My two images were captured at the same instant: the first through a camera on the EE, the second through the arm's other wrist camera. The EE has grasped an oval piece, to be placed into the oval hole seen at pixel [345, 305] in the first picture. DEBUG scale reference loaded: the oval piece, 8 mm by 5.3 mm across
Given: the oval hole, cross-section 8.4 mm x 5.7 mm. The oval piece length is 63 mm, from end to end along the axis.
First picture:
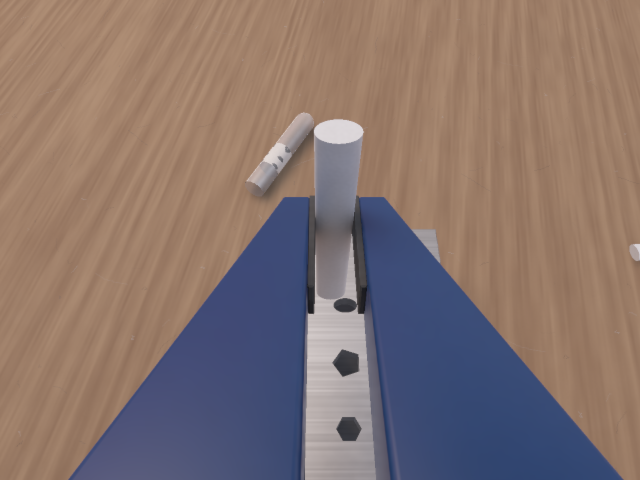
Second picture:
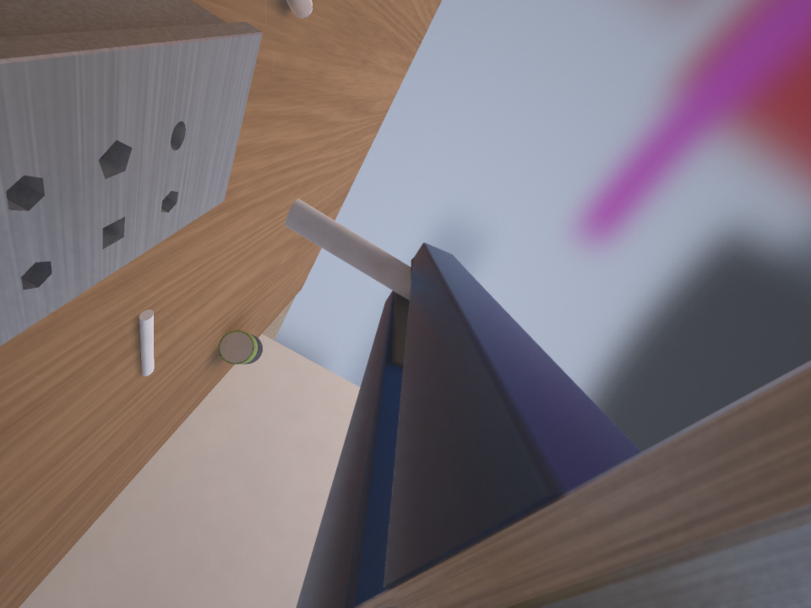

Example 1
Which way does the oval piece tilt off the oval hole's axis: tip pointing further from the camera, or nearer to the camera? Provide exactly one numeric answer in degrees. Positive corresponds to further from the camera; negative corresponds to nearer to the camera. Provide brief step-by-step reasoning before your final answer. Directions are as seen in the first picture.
If it were straight, the oval piece would be seen about 26° from end-on
It's seen about 24° from end-on
Its tail end leans 26 - 24 = 2° nearer to the camera, so its tip points further from the camera
Answer: +2

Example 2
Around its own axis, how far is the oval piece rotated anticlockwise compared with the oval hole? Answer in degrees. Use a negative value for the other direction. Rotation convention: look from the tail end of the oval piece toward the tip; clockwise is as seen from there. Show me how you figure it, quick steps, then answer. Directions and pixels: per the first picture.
Across its tip, its midline runs from (316, 290) to (345, 290)
Matched to the oval hole, that would run from (316, 290) to (345, 290)
So it's rolled about 0°
Answer: 0

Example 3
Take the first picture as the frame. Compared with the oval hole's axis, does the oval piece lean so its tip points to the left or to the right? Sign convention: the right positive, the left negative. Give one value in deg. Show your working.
Tip at (330, 290)
50 mm back along its center line: (336, 179)
If it were straight, that would be at (335, 173)
The difference has a component of 1.0 px to the right
At about 5.36 px/mm, that's 1.0 / 5.36 = 0.2 mm
Its tail end leans asin(0.2 / 50) = 0° that way
Answer: 0

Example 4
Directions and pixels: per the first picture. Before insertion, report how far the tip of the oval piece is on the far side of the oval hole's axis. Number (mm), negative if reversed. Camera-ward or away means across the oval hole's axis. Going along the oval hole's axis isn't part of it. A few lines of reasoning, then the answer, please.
The first picture: tip at (330, 290), oval hole at (345, 305)
The second picture: tip at (292, 212), oval hole at (178, 136)
Let g be the gap along the axis, d the offset away from the first picture's camera, and s the offset to the right in the first picture
s ≈ -4.8 mm
In the first picture it looks 3.5 mm out along the axis: 0.41 g + 0.91 d + 0.03 s = 3.5
In the second picture it looks 27.0 mm out along the axis: 0.88 g + 0.41 d + 0.22 s = 27.0
Solving: g = 38.0 mm, d = -13.1 mm
Answer: -13.1

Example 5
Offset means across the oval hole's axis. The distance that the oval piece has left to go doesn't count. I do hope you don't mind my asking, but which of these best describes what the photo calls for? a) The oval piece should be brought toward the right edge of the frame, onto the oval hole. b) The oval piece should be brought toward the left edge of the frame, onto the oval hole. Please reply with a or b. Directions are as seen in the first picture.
a

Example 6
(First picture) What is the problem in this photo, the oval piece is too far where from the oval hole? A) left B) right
A
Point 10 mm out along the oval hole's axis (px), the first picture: (346, 293)
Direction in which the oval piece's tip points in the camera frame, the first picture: [0.00, 0.51, 0.86]
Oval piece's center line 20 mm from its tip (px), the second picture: (364, 256)
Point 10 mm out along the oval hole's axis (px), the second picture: (213, 156)
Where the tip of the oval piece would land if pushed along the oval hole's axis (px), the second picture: (144, 126)
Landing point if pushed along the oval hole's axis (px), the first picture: (328, 339)

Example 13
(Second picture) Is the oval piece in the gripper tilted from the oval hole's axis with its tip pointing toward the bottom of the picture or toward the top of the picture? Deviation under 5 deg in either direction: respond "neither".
neither
